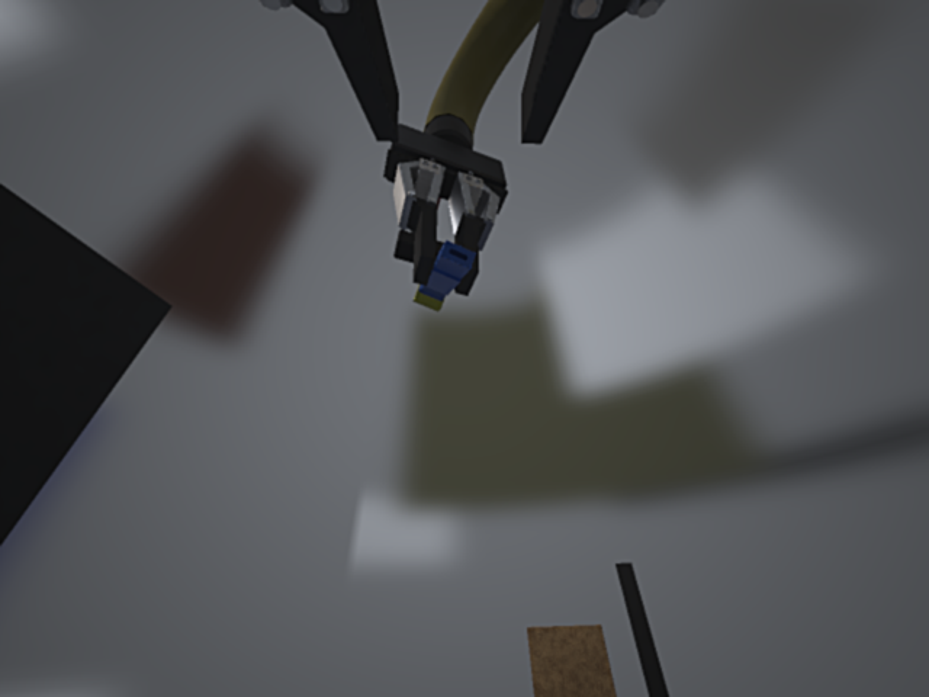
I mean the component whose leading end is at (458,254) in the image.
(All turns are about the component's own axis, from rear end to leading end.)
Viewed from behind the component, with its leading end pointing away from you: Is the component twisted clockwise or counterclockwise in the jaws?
Counterclockwise

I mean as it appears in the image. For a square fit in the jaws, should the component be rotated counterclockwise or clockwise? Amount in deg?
Counterclockwise, 9.7°
